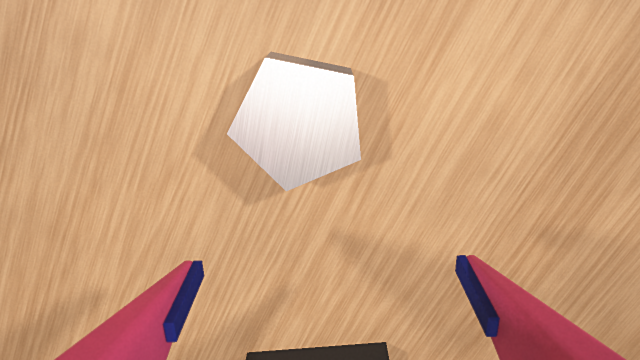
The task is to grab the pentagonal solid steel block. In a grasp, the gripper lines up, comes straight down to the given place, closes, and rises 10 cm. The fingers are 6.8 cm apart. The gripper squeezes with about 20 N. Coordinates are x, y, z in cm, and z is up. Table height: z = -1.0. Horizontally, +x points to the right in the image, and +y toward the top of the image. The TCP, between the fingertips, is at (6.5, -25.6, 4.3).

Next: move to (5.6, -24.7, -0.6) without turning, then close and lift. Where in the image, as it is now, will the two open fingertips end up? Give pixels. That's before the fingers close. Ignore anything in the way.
(207, 172) and (395, 168)

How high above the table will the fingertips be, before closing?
0.4 cm

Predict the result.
It slips out as the fingers close.
